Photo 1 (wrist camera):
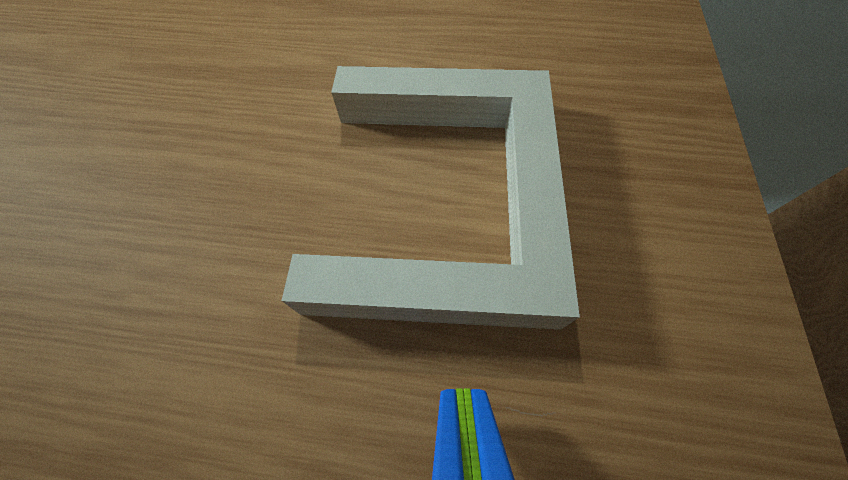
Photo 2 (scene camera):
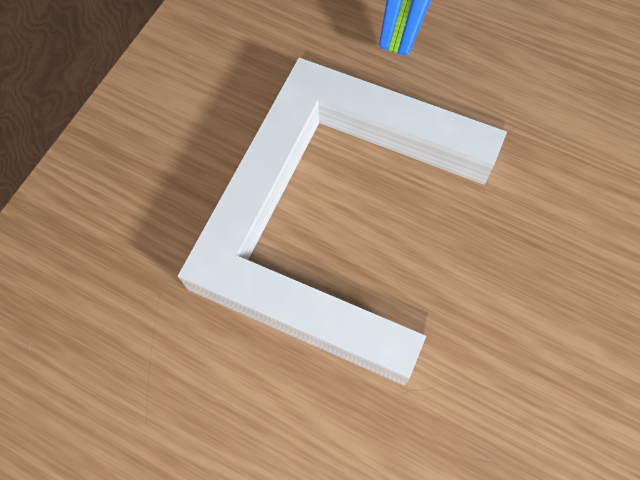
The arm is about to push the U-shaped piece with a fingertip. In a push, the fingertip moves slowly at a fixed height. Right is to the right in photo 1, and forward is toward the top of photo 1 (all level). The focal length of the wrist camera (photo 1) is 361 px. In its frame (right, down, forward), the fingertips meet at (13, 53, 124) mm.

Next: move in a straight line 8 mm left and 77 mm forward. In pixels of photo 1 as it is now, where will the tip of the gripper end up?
(437, 204)

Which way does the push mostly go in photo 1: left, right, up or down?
up

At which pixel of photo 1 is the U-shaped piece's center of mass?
(463, 182)

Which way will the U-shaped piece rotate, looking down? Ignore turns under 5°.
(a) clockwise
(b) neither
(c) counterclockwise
a

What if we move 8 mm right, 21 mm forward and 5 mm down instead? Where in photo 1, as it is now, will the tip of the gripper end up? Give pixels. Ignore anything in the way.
(479, 337)

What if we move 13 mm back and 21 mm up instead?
(470, 442)
